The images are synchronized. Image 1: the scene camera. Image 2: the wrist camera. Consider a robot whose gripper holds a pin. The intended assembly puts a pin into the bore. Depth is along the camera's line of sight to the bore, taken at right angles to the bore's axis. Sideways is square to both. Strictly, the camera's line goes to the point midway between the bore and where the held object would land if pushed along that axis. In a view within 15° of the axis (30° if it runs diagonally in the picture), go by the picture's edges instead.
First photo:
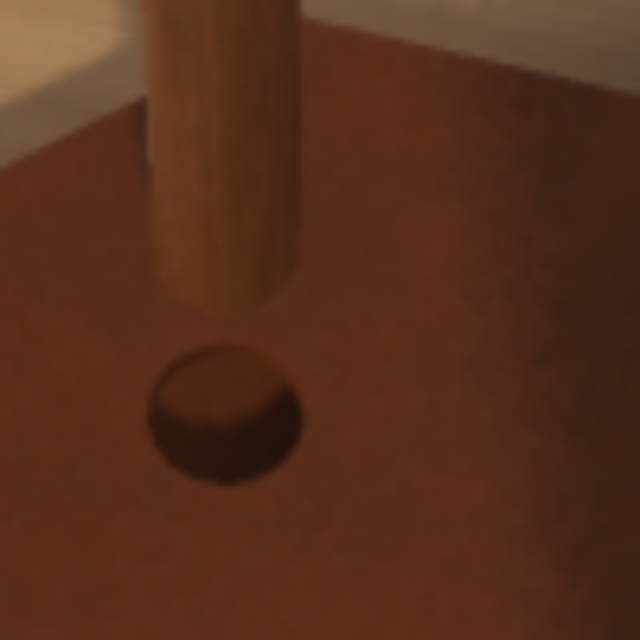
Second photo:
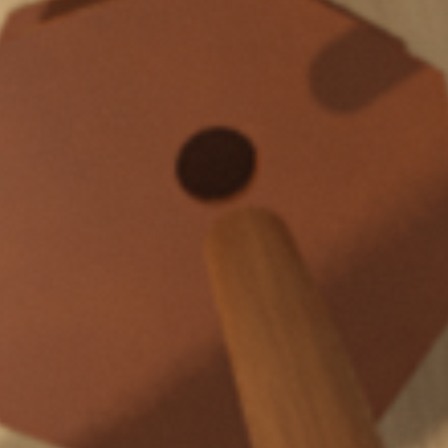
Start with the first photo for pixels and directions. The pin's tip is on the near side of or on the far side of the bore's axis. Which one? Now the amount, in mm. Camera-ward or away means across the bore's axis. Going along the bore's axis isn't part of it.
0 mm

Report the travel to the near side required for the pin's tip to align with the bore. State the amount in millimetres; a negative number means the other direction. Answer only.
0

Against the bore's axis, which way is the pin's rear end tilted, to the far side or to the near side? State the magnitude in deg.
0 degrees

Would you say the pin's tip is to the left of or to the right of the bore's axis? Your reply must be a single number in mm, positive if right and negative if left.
0

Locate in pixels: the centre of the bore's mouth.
[225, 414]

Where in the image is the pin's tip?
[225, 257]

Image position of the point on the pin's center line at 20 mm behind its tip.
[224, 152]

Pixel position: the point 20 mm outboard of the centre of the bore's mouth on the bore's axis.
[224, 319]

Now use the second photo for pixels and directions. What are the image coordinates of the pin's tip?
[247, 243]

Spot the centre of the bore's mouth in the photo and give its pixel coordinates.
[217, 166]

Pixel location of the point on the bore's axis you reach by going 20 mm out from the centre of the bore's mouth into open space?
[234, 210]

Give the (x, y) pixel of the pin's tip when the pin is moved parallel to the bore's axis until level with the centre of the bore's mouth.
[218, 167]

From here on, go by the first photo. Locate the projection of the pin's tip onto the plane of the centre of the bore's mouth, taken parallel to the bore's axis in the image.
[227, 413]

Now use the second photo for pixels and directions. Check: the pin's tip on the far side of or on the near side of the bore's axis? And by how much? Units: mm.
0 mm
